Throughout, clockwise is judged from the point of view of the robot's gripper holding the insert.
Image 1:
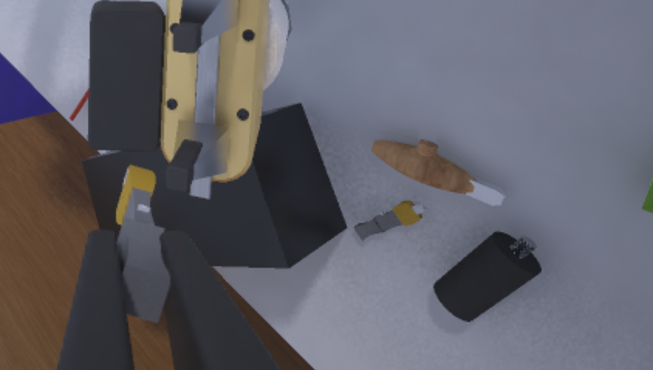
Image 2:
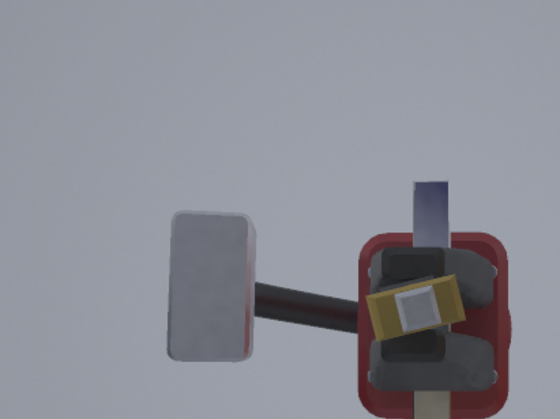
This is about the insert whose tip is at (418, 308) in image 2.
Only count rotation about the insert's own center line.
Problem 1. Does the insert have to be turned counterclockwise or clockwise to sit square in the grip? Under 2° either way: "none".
counterclockwise
